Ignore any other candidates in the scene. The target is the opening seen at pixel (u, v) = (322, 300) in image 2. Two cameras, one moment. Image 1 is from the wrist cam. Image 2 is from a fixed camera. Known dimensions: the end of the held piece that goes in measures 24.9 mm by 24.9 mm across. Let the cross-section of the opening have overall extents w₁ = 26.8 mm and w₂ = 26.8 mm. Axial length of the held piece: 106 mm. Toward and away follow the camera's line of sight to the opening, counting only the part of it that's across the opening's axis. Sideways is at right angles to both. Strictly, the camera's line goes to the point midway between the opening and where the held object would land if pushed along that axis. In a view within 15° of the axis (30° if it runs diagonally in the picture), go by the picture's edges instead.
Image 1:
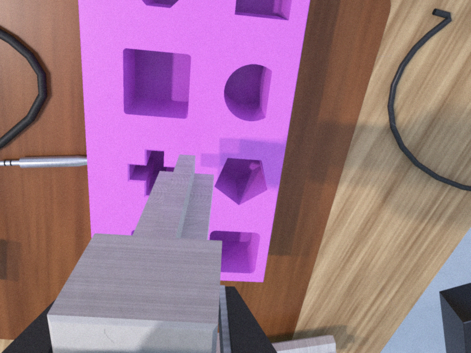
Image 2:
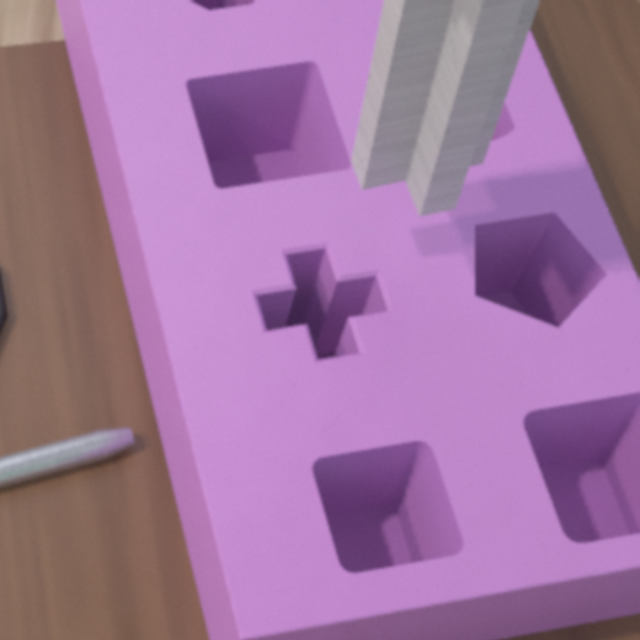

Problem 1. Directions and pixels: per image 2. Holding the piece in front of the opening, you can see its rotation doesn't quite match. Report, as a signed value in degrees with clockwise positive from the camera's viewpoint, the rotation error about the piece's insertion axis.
-1.7 degrees
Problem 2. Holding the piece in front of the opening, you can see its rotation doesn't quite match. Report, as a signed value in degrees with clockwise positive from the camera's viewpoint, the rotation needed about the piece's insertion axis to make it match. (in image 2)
+1.7 degrees
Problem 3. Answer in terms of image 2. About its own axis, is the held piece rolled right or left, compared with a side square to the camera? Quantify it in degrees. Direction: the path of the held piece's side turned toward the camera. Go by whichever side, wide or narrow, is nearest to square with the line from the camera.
30.9° right
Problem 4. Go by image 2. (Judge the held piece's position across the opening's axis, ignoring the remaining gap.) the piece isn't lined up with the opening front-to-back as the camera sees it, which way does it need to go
forward, toward the camera
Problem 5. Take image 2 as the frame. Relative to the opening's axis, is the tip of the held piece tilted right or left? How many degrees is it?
3.1° right
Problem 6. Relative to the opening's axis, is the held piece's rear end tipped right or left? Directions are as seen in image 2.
Left
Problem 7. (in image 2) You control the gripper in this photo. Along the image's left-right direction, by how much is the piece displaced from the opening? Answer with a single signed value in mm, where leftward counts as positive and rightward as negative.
-9 mm
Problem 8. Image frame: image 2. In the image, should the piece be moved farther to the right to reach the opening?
No
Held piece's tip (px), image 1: x=186, y=179
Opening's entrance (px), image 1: x=154, y=174
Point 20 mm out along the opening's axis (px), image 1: x=149, y=191
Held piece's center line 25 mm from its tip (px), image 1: x=180, y=205
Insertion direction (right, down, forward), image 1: [-0.06, -0.42, 0.90]
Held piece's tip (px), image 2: x=416, y=162
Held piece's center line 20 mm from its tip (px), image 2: x=434, y=98
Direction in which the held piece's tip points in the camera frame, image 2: [0.06, 0.44, 0.90]
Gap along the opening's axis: 29 mm
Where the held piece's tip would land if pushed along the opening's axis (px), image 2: x=387, y=242
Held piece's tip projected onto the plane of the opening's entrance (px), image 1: x=189, y=156
